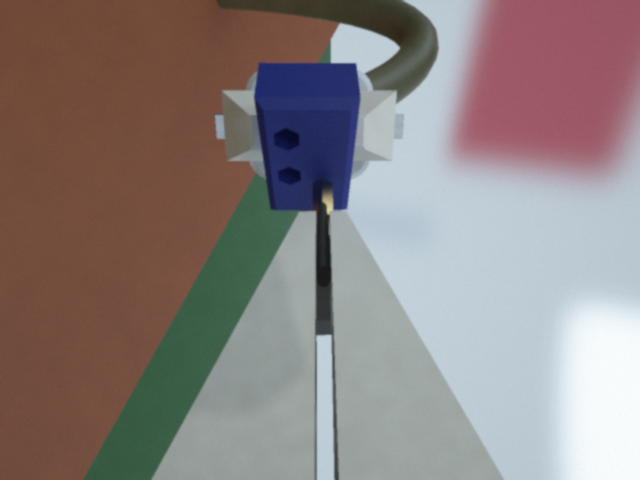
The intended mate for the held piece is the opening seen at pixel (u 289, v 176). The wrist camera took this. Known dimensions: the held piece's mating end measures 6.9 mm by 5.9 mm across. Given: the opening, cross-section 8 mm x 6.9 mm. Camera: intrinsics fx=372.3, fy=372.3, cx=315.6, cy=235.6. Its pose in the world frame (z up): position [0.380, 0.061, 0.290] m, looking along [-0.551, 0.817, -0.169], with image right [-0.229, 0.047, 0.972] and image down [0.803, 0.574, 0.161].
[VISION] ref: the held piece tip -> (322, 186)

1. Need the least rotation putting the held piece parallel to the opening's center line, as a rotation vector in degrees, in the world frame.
[0, -1, 1]

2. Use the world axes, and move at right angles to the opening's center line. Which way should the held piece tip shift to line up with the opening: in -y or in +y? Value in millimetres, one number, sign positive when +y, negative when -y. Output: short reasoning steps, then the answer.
Move right ≈ -10.1 mm, along [-0.24, 0.08, 0.97]
Move away from the camera ≈ -2.0 mm, along [0.02, 1.00, -0.07]
y: -10.1 × 0.08 + -2.0 × 1.0 = -2.8 mm
Answer: -2.8

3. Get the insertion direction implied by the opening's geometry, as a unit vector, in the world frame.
[-0.97, 0.00, -0.24]

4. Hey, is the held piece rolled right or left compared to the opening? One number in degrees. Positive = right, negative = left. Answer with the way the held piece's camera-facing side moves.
-1

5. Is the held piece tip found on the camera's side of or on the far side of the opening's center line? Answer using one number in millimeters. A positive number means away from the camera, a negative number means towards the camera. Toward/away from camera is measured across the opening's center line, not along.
+2.0

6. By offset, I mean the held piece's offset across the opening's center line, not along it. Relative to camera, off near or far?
Far

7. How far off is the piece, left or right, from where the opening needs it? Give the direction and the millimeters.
10.1 mm right

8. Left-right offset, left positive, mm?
-10.1 mm
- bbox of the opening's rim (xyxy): [277, 167, 300, 184]
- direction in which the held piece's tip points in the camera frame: [0.00, -0.81, 0.59]
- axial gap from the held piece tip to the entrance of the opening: 2.2 mm
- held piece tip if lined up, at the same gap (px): (289, 181)
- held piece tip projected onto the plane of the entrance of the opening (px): (322, 180)
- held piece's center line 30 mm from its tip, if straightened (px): (324, 271)
